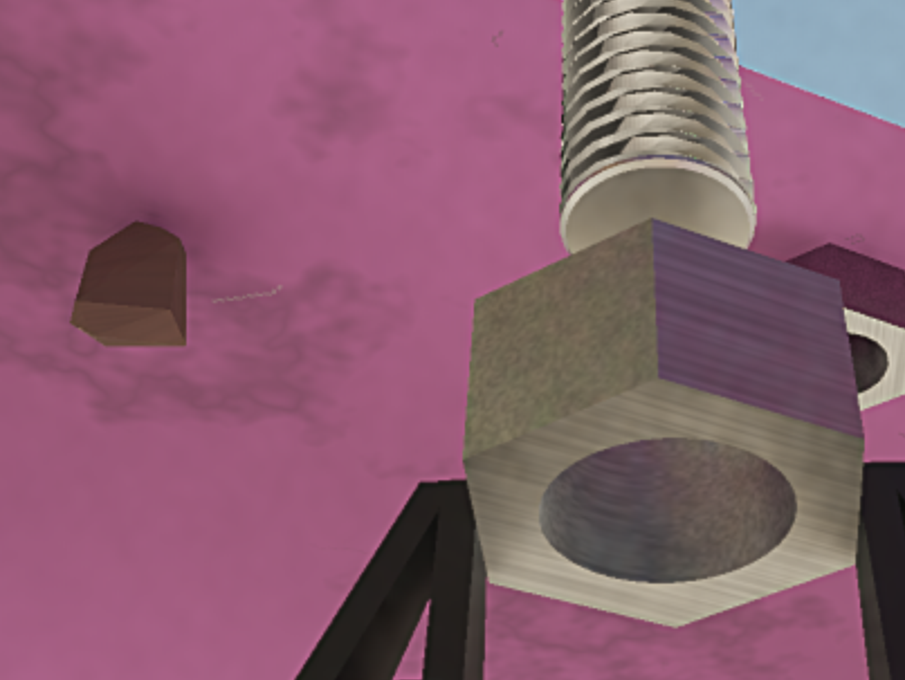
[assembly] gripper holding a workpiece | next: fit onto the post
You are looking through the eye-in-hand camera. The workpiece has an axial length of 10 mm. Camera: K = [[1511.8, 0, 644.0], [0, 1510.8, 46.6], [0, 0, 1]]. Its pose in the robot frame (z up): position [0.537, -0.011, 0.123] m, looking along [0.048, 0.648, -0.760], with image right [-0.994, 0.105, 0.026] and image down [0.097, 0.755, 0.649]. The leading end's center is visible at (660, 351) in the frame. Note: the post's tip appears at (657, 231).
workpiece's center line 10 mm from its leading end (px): (667, 511)
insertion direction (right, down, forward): [-0.03, -0.65, 0.76]
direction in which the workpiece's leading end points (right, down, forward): [-0.03, -0.65, 0.76]
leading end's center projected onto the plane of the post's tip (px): (656, 240)
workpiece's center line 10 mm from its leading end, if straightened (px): (667, 511)
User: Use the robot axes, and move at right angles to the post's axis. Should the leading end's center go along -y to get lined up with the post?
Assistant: yes
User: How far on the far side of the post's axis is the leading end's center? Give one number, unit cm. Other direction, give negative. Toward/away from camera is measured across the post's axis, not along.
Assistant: 0.08
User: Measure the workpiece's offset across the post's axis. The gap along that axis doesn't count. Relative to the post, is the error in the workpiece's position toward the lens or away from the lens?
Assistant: Away from the lens
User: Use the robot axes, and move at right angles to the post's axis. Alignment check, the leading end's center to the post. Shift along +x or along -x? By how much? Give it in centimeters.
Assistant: 0.02 cm -x
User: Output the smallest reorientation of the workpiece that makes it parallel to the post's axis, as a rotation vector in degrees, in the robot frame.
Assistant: [0, 0, 0]
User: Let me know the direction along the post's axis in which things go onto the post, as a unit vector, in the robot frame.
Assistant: [0.00, 0.00, -1.00]
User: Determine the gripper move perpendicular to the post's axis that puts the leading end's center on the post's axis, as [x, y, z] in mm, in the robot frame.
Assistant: [-0.2, -0.8, 0.0]
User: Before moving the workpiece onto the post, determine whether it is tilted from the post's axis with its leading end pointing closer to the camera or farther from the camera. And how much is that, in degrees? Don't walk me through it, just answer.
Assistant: 0°
